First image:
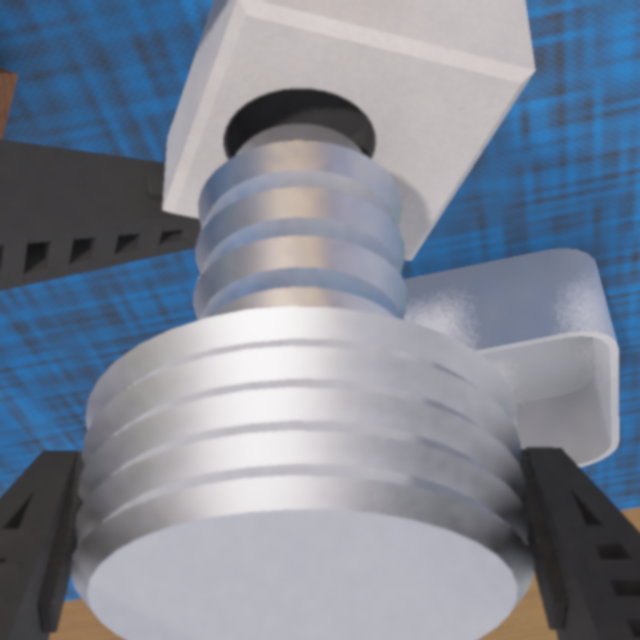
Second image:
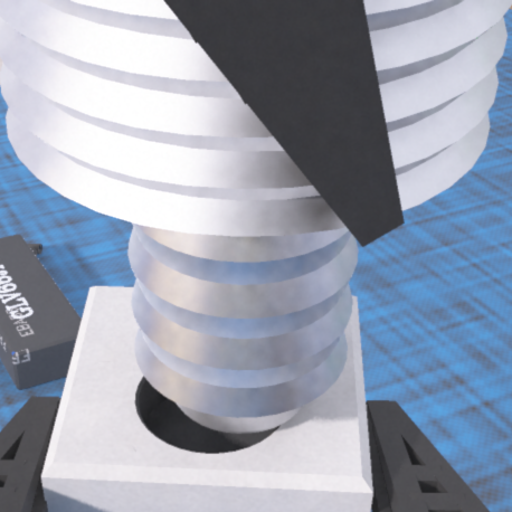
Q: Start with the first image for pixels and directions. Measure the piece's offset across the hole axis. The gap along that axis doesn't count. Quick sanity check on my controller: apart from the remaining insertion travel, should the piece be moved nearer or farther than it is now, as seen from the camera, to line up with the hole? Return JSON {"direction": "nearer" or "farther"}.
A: {"direction": "nearer"}
